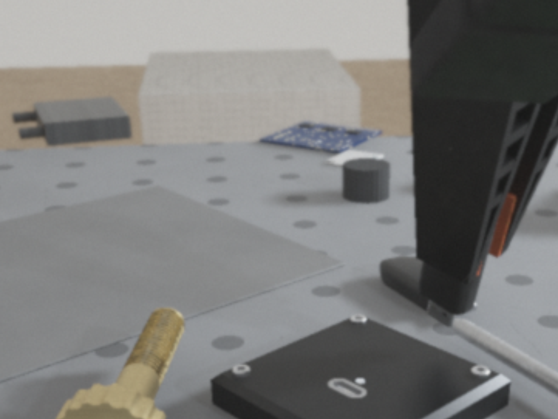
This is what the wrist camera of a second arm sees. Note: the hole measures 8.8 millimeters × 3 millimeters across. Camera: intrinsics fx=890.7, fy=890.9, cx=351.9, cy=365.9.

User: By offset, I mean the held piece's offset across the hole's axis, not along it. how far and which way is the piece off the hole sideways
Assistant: 22.6 mm right
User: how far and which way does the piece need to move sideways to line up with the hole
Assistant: 22.6 mm left
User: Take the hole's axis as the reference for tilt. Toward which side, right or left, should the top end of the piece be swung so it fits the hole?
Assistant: left
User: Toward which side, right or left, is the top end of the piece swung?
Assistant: right
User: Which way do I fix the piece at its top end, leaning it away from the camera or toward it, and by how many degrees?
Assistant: Away from the camera, 14°
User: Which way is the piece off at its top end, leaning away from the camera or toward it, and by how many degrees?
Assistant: Toward the camera, 14°
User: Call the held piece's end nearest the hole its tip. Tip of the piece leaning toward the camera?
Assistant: No
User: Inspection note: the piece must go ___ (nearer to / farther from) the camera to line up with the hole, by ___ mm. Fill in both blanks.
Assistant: Nearer to, 24.9 mm
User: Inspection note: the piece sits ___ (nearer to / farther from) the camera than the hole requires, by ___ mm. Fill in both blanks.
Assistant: Farther from, 24.9 mm
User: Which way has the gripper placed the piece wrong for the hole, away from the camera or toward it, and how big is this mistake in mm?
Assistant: Away from the camera, 24.9 mm.
